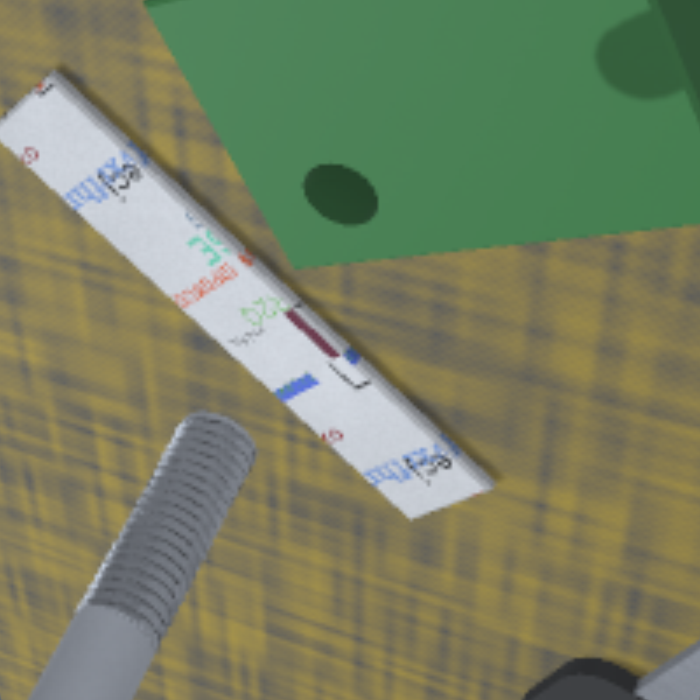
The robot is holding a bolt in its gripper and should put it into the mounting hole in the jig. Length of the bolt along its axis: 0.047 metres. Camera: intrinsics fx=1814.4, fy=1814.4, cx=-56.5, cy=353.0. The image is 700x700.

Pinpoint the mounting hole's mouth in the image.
x=340, y=194
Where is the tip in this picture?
x=219, y=438
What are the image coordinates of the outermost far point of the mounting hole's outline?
x=326, y=218
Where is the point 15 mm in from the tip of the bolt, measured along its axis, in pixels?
x=154, y=559
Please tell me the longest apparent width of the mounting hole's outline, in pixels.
80
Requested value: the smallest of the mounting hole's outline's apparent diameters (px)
55
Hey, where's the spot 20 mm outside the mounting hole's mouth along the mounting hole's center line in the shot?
x=264, y=320
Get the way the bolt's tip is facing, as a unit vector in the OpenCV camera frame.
[0.47, -0.70, 0.54]
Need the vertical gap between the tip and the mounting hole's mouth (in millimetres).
36.3
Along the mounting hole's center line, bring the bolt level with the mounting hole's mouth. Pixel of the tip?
x=362, y=196
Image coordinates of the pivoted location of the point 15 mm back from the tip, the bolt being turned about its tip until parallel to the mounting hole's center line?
x=150, y=555
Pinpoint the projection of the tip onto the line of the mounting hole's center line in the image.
x=195, y=434
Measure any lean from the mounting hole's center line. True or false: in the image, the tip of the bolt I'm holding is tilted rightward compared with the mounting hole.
False
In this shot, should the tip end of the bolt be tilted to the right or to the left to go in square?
It should be tilted to the right.
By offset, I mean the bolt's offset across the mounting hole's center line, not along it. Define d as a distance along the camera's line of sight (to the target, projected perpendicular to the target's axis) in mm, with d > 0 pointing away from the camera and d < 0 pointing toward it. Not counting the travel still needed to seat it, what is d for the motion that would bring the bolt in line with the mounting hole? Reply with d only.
1.4
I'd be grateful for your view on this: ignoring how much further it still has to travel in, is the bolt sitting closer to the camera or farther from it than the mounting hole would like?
closer
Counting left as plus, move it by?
2.1 mm
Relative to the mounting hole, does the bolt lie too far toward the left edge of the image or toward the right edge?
It lies too far toward the right edge.
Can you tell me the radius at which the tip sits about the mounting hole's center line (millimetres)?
2.5
